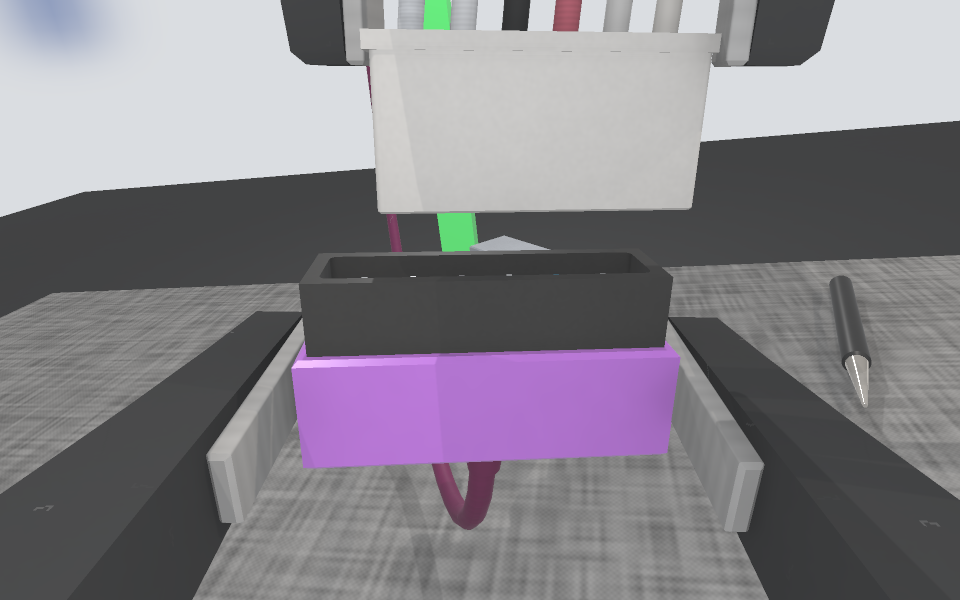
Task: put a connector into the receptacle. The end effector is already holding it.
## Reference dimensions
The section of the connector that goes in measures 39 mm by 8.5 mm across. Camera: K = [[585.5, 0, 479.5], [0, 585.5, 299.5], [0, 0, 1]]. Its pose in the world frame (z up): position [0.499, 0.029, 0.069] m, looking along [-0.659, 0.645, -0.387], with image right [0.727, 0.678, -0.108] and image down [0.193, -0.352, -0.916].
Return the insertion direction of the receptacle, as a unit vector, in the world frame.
[-0.05, -0.11, -0.99]
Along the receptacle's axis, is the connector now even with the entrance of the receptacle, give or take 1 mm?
No
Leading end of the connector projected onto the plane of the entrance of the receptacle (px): (531, 253)
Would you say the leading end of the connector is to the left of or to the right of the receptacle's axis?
Right
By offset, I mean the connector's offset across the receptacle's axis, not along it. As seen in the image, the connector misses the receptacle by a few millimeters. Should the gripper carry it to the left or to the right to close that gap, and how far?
To the left, 6 mm
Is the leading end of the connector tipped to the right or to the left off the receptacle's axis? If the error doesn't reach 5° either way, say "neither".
neither
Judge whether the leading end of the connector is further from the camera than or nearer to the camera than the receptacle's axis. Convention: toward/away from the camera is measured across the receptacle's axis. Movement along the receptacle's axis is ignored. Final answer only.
Further
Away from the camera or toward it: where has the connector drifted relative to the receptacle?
Away from it
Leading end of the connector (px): (533, 205)
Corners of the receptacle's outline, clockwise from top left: (330, 256), (629, 252), (653, 272), (317, 278)
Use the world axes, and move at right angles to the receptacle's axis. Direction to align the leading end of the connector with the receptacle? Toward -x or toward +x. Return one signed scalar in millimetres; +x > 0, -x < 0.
-1
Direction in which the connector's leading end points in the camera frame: [-0.01, 0.94, 0.35]
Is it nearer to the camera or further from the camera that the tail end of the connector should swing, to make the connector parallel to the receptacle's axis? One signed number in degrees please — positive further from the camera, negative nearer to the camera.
0.0
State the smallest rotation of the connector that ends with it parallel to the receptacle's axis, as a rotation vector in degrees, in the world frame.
[0, 0, 0]
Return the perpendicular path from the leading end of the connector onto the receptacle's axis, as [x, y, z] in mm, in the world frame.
[-0.9, -7.8, 0.9]
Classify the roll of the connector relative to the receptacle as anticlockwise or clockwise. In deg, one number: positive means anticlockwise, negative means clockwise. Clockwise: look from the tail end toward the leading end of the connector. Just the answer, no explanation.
+1.1
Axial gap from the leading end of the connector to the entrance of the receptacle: 6 mm
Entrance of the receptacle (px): (485, 264)
